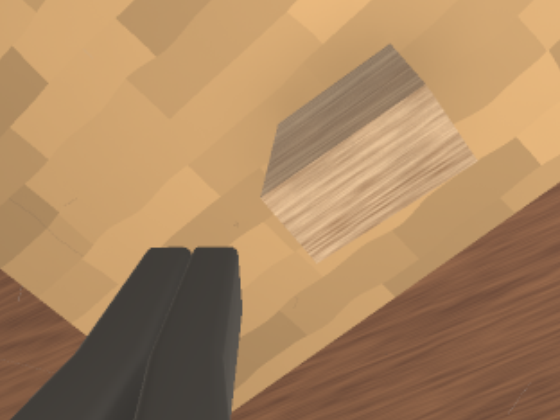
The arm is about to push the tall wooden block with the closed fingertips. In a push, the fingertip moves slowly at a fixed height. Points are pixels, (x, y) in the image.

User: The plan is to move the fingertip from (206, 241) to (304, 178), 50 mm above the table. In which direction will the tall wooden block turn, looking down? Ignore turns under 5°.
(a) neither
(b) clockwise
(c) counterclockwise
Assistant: a
